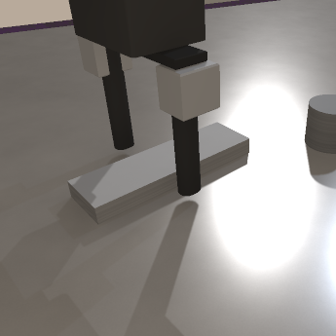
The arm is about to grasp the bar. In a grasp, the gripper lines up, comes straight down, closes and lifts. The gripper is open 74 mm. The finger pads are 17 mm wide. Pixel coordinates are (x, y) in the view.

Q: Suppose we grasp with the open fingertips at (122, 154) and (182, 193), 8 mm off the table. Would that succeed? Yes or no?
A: Yes
